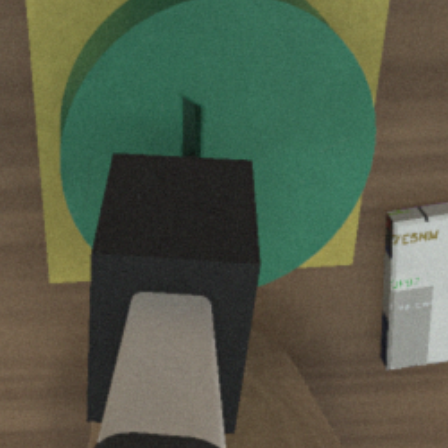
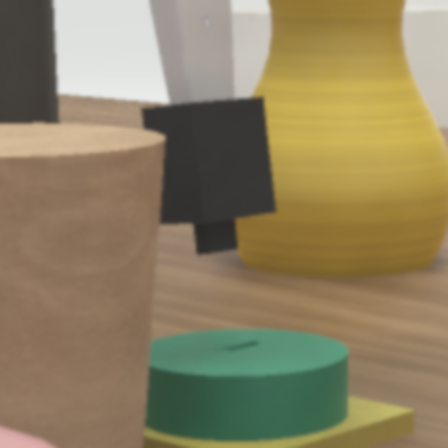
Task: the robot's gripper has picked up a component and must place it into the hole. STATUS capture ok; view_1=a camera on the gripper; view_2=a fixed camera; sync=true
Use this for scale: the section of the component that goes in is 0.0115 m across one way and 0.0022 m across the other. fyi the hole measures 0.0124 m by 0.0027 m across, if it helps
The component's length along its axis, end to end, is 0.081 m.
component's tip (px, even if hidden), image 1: [176, 211]
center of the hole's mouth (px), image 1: [192, 140]
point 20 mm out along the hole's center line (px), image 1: [210, 200]
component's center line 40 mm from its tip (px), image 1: [163, 400]
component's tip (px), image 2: [220, 252]
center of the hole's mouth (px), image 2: [240, 345]
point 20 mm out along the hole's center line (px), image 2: [239, 253]
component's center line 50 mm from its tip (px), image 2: [191, 10]
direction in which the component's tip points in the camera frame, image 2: [0.10, 0.97, 0.21]
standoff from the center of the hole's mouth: 20.0 mm
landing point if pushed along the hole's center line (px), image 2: [222, 344]
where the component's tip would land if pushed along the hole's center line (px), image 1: [162, 150]
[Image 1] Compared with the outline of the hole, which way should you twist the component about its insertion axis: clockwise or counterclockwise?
Twist it counterclockwise.
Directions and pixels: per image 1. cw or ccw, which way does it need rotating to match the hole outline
ccw
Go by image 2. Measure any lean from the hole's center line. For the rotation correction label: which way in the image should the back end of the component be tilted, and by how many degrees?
Right, 5°
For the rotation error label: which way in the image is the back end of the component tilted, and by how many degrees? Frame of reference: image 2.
Left, 5°
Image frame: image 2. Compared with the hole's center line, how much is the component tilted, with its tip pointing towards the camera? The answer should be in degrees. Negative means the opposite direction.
6
